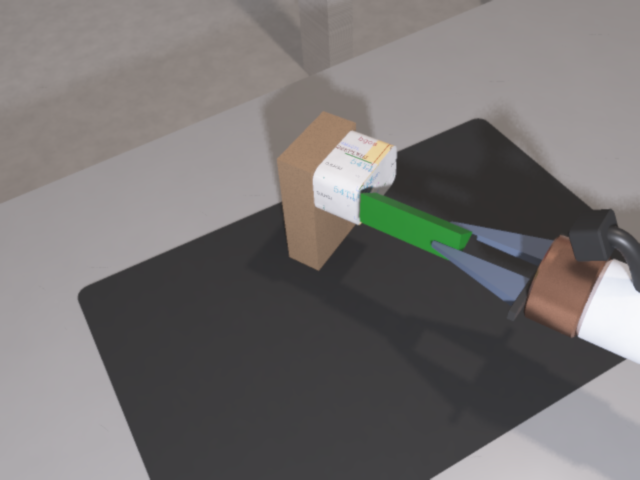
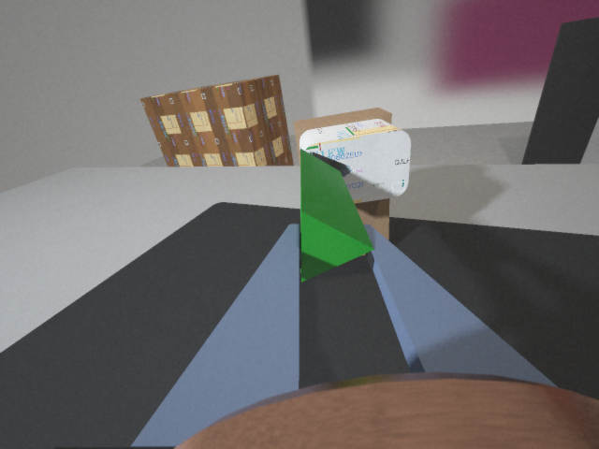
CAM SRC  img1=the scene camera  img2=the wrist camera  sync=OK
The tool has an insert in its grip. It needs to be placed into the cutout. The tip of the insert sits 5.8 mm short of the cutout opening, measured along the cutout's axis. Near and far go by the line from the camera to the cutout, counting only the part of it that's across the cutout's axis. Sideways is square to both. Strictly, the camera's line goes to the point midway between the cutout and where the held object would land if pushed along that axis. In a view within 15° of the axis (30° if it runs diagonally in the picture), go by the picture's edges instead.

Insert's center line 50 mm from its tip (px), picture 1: (413, 222)
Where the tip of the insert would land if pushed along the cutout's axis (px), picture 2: (312, 168)
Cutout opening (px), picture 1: (366, 196)
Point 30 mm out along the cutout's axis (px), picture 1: (394, 208)
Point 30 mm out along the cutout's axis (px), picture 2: (335, 189)
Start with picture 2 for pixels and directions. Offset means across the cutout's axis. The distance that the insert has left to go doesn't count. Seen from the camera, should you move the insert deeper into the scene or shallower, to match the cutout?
Deeper
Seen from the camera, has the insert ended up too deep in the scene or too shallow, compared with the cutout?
Too shallow
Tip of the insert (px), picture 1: (365, 202)
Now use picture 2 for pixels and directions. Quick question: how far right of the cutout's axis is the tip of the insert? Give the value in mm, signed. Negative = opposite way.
-10
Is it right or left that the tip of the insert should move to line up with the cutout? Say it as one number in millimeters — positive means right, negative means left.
10
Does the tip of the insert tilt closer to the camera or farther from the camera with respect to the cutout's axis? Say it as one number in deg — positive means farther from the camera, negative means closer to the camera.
3
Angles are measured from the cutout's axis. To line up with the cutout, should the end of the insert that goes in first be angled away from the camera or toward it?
toward
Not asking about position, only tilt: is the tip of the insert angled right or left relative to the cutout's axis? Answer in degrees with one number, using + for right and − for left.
2
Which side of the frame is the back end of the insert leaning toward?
Left
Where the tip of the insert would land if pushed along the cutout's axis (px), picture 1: (360, 200)
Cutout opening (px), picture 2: (329, 173)
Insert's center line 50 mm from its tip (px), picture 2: (318, 199)
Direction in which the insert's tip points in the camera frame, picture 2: [0.00, -0.48, 0.88]
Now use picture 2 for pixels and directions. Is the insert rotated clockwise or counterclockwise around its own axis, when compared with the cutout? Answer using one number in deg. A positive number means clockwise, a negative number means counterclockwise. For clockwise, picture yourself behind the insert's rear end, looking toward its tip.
8
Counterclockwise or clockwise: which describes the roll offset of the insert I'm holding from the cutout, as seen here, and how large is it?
Clockwise, 8°.
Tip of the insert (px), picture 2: (313, 171)
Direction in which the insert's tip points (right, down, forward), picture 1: [-0.82, -0.38, 0.43]
